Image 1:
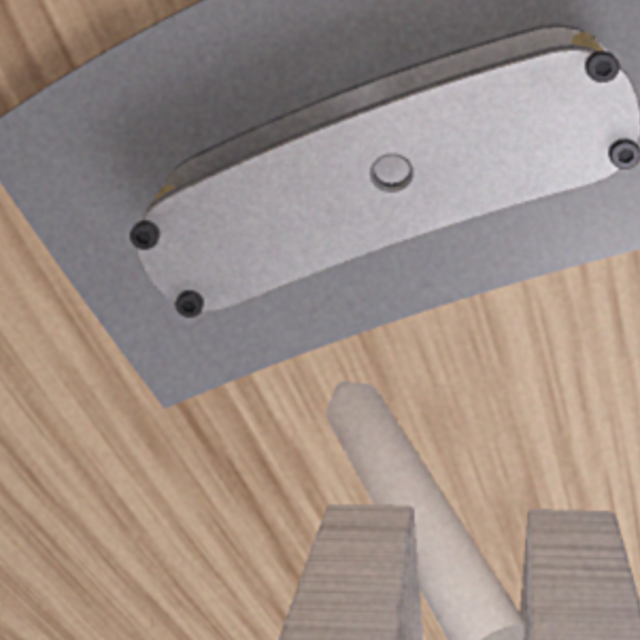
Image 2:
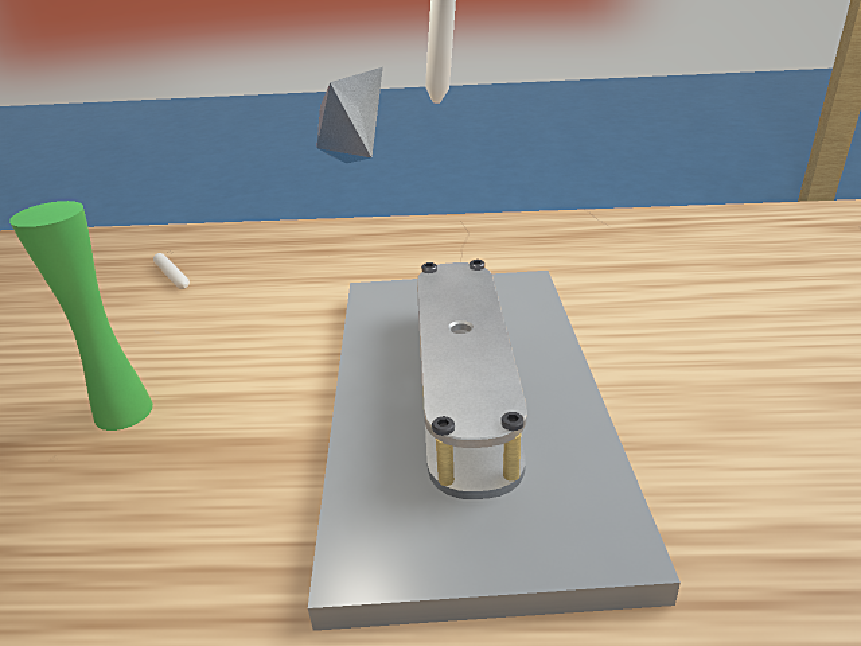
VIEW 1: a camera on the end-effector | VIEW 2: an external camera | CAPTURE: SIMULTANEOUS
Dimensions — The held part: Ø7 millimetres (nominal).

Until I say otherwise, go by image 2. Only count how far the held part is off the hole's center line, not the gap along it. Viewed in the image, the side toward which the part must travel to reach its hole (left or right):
Right

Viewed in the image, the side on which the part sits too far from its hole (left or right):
Left

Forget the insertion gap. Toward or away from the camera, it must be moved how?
Away from the camera

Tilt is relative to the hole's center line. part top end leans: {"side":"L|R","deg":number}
{"side":"R","deg":6}

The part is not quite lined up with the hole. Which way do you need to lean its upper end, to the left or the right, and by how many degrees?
To the left, 6°

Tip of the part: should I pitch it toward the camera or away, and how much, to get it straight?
Away, 21°

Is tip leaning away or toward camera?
toward

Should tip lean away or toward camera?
away
